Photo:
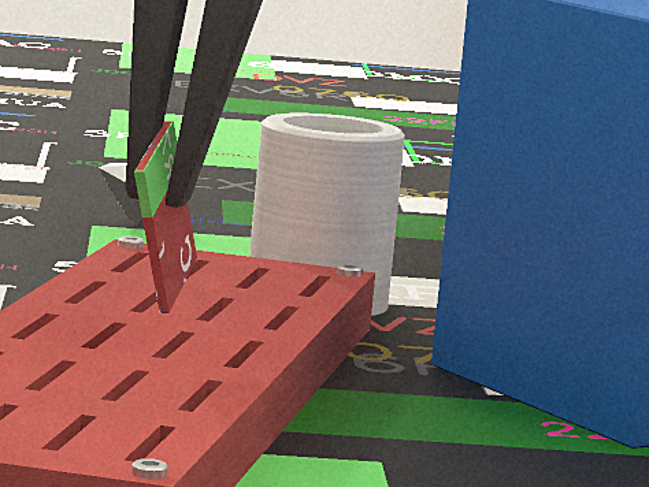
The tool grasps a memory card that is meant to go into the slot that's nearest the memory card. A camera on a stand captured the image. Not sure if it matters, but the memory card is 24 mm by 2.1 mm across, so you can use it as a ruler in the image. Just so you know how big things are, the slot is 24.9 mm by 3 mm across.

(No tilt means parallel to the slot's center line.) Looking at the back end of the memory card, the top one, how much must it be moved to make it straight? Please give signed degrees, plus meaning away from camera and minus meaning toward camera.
+15°
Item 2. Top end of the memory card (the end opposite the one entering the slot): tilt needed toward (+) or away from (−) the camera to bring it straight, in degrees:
-15°
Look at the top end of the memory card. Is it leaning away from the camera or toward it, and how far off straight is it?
Toward the camera, 15 degrees
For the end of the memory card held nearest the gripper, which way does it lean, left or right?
left
